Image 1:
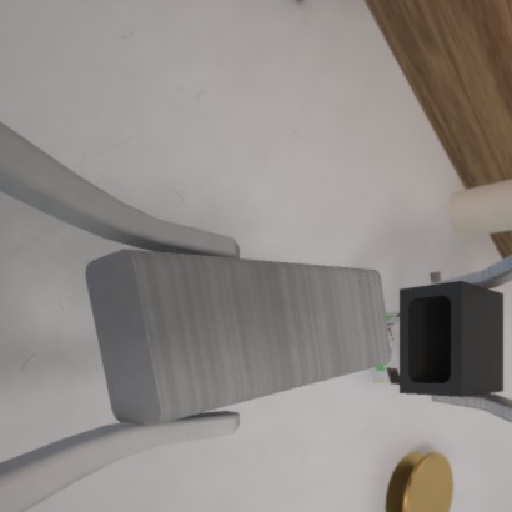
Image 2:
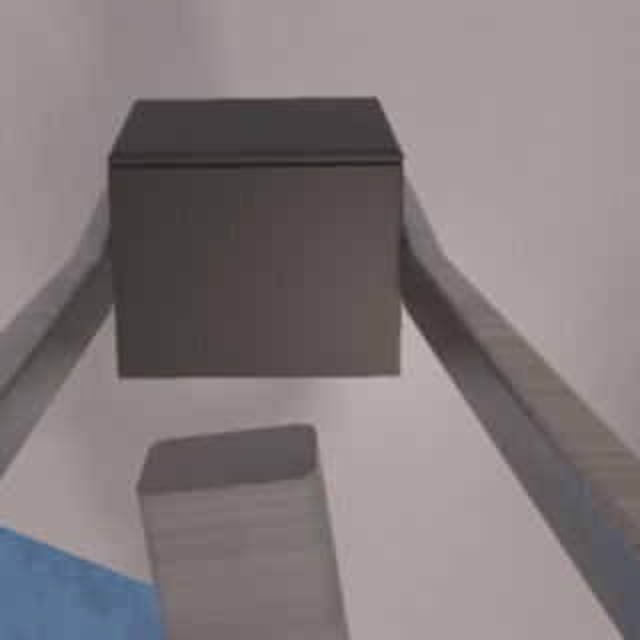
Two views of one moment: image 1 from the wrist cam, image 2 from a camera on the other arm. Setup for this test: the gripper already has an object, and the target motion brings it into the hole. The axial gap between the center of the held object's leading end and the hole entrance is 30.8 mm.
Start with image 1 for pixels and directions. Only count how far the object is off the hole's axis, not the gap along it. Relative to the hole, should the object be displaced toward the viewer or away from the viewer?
Toward the viewer

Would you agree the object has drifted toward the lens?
No

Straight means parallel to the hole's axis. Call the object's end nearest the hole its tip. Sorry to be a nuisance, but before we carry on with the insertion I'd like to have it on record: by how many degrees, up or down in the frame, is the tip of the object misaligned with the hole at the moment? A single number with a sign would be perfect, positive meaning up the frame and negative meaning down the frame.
+7°

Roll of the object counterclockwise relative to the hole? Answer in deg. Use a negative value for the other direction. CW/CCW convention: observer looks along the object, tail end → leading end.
3

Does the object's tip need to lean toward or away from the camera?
It needs to lean toward the camera.

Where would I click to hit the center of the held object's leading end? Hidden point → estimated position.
(364, 319)

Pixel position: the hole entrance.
(428, 340)

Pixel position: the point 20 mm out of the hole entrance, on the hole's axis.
(397, 337)

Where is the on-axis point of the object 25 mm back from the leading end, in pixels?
(314, 324)

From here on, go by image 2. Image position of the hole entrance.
(258, 328)

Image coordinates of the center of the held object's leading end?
(228, 457)

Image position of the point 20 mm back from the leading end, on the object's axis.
(245, 555)

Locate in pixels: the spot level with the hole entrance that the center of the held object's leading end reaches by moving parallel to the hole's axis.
(224, 309)

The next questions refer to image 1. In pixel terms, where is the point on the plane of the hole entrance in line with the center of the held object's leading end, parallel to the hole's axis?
(415, 325)

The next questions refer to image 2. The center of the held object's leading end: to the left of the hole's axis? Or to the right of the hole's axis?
Left

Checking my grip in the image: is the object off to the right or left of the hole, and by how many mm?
Left, 6 mm
